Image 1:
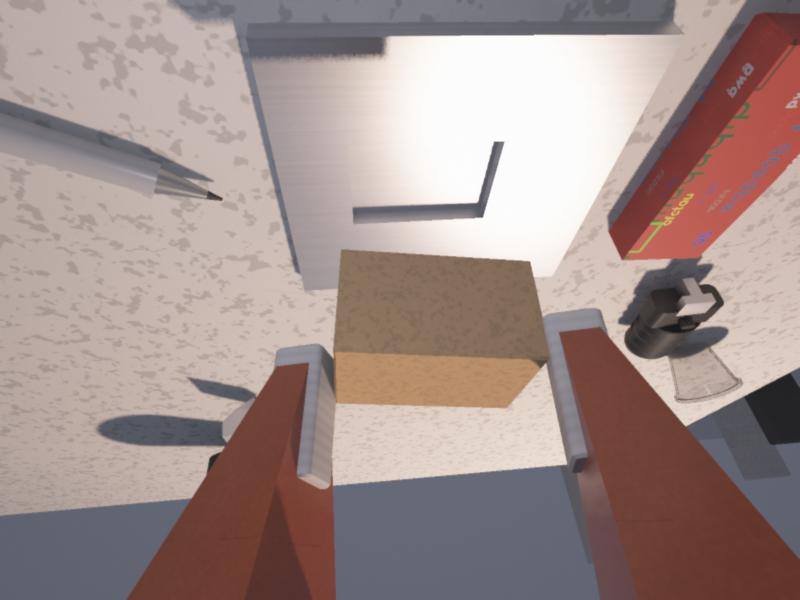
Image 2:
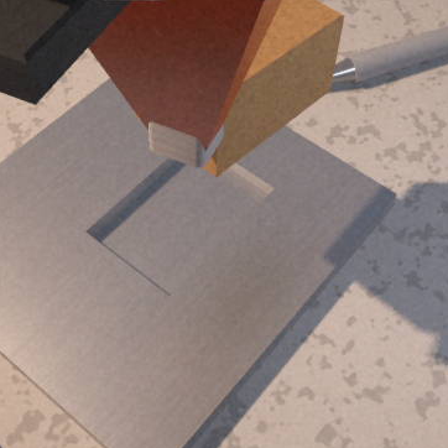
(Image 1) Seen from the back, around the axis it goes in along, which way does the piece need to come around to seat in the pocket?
Counterclockwise
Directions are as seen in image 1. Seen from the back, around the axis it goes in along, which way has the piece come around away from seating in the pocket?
Clockwise
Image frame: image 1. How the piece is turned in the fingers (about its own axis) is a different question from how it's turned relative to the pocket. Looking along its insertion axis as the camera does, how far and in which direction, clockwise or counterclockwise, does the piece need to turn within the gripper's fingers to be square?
It needs to turn 20° counterclockwise in the fingers.
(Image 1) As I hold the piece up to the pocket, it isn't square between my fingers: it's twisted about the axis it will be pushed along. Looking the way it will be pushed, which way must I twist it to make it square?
Counterclockwise
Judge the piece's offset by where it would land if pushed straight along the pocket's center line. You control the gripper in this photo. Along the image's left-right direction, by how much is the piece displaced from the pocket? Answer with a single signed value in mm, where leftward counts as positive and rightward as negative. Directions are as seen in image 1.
+3.4 mm
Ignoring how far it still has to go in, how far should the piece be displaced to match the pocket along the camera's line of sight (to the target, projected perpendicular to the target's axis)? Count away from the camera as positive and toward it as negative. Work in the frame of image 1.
+15.1 mm
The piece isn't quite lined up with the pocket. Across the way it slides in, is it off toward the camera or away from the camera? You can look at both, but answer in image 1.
toward
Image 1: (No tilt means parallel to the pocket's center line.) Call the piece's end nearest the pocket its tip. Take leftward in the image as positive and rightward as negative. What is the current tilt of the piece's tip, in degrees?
-5°
